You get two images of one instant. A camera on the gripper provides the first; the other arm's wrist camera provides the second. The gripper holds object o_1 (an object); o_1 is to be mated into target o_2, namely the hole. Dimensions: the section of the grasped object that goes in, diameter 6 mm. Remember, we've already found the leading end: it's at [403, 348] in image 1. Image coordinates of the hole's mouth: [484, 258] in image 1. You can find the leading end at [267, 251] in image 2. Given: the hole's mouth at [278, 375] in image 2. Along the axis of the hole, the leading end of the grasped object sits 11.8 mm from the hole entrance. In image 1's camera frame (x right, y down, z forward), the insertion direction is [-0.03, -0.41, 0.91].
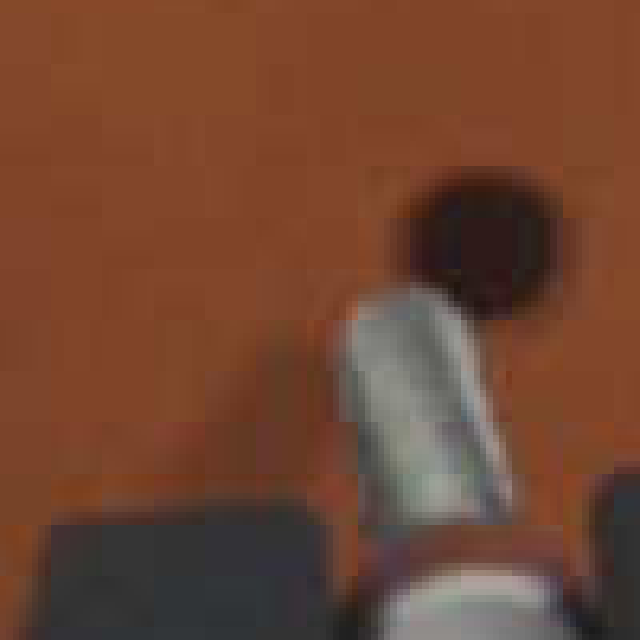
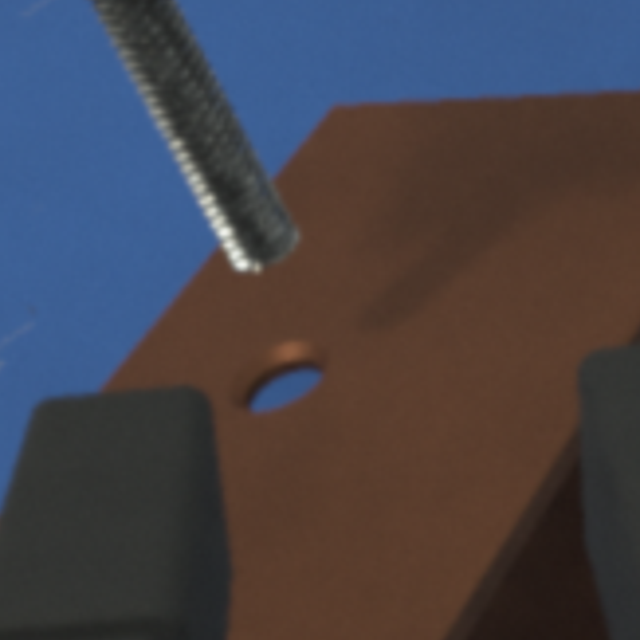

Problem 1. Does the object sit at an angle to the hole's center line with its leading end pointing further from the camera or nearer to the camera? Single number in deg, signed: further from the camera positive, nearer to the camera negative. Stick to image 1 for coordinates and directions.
-1

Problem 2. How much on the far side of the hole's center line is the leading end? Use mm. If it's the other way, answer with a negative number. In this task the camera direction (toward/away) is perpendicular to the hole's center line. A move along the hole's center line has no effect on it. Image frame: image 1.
0.1

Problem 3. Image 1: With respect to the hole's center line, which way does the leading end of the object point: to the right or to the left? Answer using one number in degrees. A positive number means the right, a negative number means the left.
-3

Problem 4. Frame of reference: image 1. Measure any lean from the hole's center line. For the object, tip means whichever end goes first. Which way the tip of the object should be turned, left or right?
It should be turned to the right.

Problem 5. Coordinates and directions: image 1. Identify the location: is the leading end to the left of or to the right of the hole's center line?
left

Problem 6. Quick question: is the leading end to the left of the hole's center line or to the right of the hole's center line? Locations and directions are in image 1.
left
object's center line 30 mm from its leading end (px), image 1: [462, 623]
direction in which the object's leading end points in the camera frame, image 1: [-0.08, -0.43, 0.90]
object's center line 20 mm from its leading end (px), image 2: [153, 38]
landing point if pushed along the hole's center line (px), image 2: [322, 364]
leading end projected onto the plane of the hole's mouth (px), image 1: [399, 269]

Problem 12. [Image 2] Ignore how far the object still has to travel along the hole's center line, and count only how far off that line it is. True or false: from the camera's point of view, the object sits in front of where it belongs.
True

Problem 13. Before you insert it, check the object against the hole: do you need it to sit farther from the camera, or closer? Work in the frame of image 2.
Farther
